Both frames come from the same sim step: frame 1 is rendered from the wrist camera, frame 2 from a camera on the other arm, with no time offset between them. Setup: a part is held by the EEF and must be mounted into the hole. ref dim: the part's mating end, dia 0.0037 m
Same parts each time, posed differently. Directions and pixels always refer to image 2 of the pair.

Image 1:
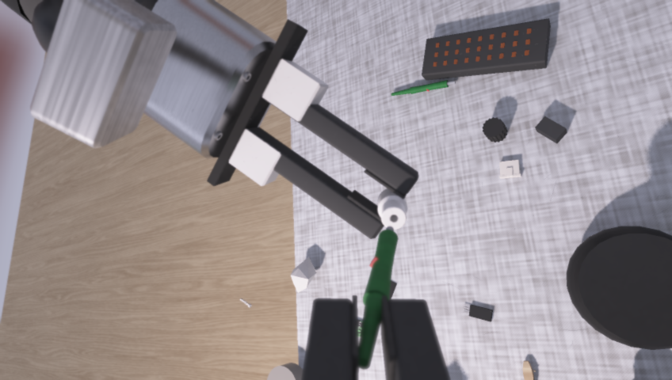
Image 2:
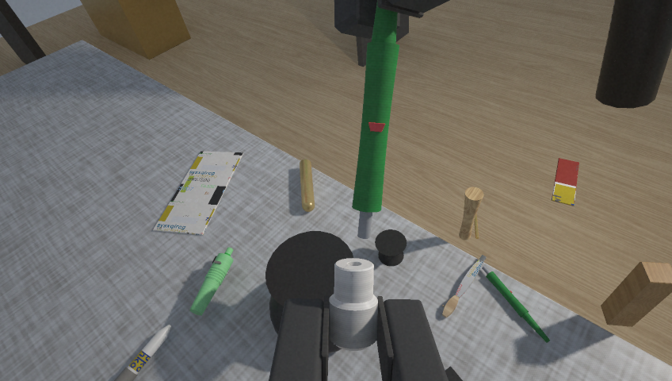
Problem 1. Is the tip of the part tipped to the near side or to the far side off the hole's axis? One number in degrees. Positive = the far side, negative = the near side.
6

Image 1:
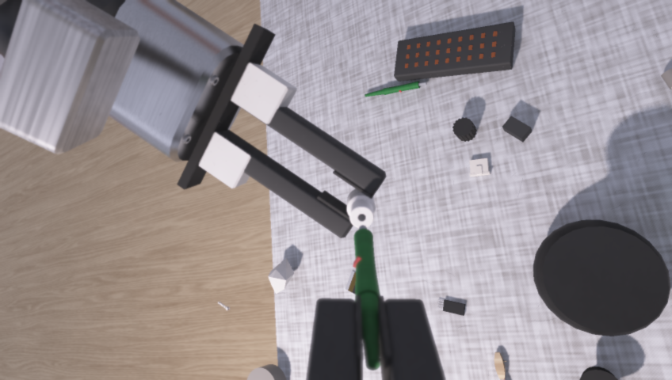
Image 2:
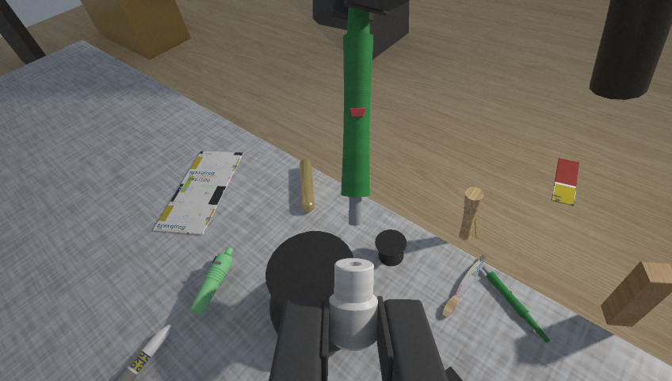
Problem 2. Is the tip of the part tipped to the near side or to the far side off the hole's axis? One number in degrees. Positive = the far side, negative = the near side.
0

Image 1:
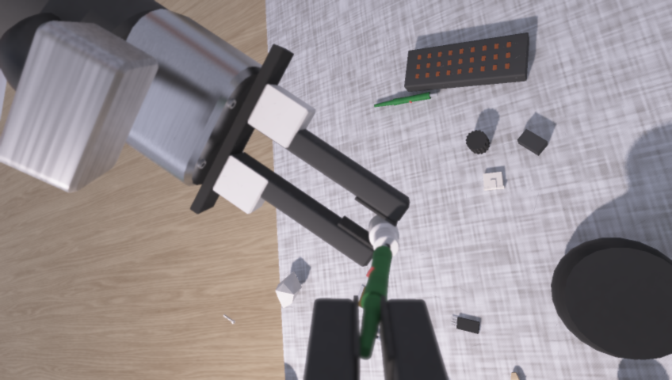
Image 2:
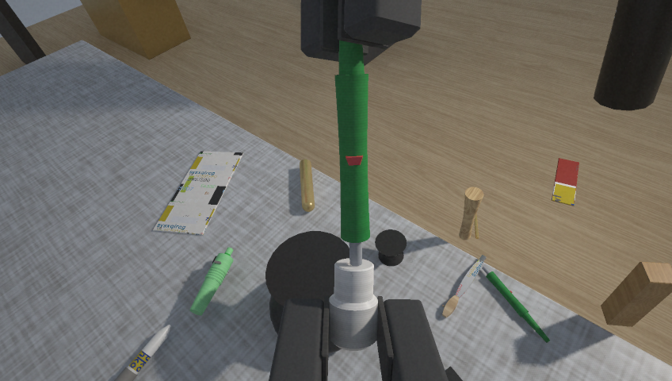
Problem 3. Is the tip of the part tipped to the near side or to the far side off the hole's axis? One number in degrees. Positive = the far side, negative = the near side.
12

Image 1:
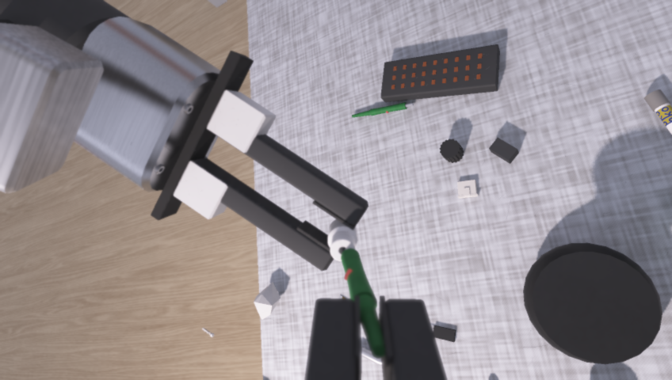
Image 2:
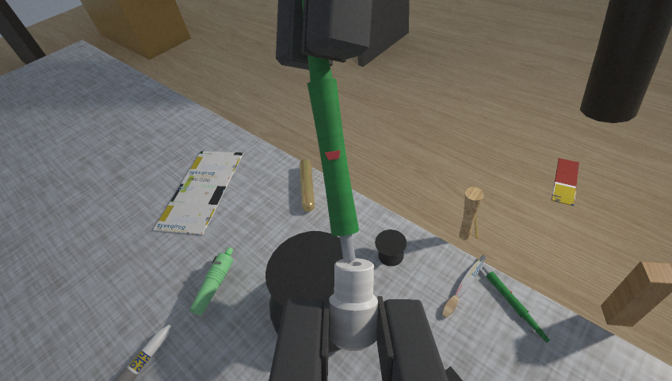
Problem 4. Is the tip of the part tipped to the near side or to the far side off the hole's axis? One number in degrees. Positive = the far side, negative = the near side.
1
